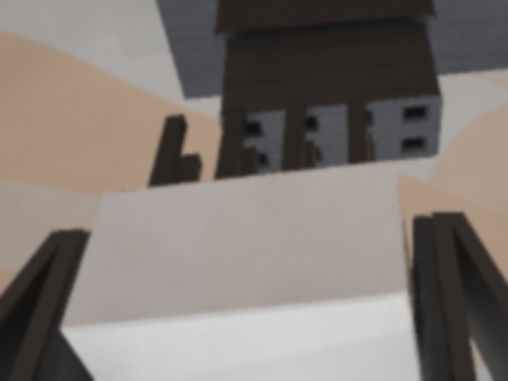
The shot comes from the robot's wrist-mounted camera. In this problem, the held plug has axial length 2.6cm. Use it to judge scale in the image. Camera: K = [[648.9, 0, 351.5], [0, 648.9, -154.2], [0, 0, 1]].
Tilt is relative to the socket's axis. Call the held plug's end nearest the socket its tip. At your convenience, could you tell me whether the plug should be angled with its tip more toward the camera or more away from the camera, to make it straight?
Toward
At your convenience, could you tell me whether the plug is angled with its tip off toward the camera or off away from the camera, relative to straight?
Away
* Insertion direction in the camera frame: [-0.09, -0.56, 0.82]
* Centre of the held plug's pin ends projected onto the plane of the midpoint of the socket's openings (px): (272, 107)
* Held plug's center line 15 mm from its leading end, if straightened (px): (270, 250)
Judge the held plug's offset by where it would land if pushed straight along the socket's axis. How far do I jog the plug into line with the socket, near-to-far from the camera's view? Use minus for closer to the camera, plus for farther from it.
+8.4 mm
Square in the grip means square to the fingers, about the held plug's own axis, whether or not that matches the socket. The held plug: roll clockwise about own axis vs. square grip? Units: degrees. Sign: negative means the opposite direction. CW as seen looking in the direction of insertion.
-6
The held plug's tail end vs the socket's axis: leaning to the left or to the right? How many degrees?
4° left
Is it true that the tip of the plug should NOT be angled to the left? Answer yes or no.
no
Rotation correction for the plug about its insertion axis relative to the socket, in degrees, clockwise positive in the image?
+6
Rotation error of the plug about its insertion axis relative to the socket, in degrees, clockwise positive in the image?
-6
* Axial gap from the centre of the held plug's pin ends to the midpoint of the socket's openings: 3.4 mm
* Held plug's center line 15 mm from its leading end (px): (261, 243)
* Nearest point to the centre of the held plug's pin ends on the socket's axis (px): (335, 160)
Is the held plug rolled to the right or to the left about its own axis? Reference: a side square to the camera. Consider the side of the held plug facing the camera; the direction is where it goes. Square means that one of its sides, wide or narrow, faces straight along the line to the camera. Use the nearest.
Left
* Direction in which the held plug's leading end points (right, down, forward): [-0.03, -0.48, 0.88]
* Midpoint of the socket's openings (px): (334, 138)
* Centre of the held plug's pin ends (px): (272, 130)
